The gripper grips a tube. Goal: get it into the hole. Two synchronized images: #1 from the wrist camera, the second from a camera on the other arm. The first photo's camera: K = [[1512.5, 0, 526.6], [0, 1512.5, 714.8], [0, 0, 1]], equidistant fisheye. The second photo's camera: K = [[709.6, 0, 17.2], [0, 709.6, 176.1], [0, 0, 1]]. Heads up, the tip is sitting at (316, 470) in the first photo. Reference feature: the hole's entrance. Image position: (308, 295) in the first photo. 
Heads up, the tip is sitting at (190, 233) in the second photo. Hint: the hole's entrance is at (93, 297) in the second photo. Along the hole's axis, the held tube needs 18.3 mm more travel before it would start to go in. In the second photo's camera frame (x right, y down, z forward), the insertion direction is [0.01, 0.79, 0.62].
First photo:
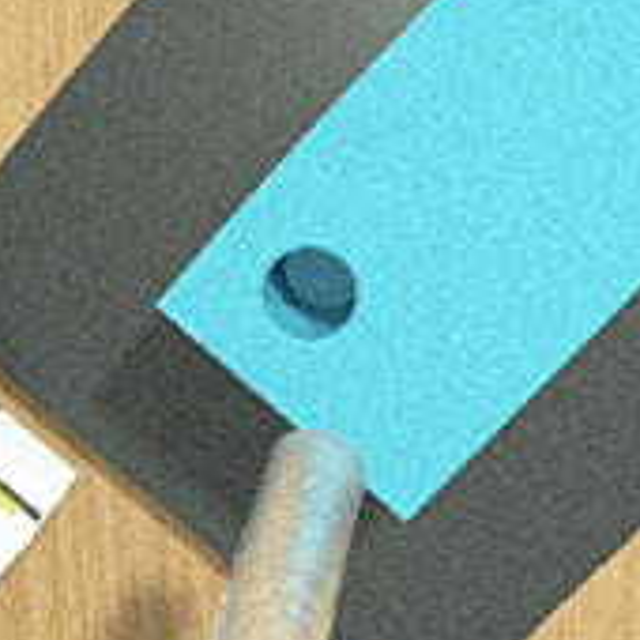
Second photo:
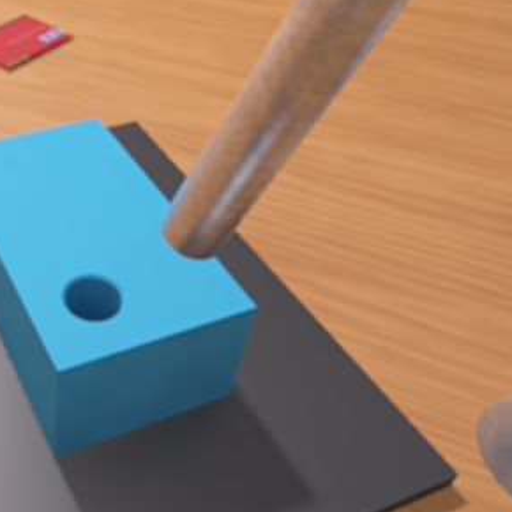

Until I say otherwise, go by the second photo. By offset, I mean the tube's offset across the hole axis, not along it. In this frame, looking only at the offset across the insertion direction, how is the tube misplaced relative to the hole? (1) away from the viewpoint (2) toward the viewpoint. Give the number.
2
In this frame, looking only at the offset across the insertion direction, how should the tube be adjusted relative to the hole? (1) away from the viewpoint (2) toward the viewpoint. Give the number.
1
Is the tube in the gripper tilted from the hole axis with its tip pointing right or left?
Left
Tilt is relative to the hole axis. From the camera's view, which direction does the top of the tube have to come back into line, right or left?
Left
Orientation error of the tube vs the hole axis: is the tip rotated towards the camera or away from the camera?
Away
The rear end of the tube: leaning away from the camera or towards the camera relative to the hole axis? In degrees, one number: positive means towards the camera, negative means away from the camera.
+7
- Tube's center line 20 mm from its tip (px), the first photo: (280, 599)
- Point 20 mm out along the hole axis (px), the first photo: (283, 337)
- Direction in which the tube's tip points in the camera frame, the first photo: [0.05, -0.68, 0.73]
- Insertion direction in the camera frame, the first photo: [-0.02, -0.45, 0.89]
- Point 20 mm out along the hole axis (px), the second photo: (101, 209)
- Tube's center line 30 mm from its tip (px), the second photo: (289, 88)
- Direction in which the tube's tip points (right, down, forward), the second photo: [-0.22, 0.64, 0.74]
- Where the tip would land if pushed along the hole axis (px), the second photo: (175, 314)
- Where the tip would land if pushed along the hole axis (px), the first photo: (335, 418)
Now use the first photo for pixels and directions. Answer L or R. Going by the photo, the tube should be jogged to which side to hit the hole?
L
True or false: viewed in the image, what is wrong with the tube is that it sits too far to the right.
True
